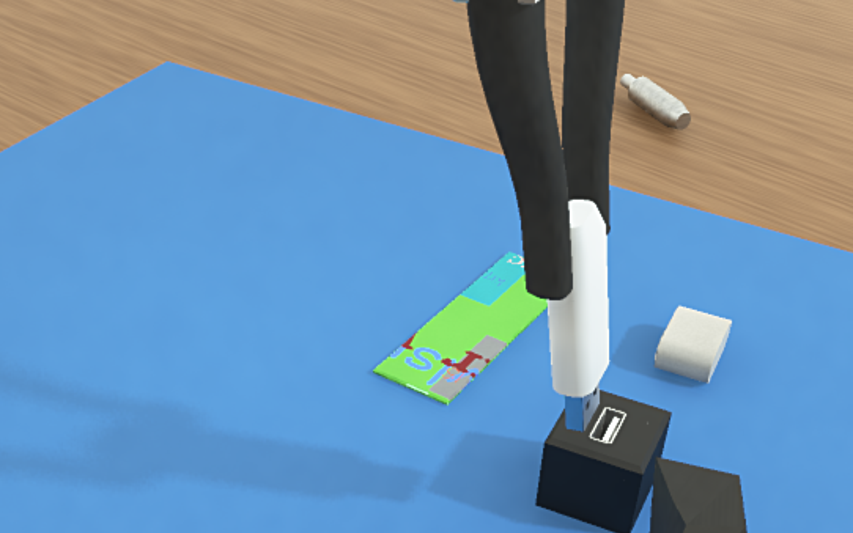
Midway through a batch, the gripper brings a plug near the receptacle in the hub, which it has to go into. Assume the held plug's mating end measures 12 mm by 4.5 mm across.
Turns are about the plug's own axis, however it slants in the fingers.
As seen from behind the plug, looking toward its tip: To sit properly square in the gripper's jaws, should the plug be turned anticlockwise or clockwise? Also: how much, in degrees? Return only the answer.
0 degrees

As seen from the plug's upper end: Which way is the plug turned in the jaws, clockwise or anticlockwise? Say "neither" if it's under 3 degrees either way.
neither

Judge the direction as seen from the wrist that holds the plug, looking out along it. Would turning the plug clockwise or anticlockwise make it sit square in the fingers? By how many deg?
0 degrees
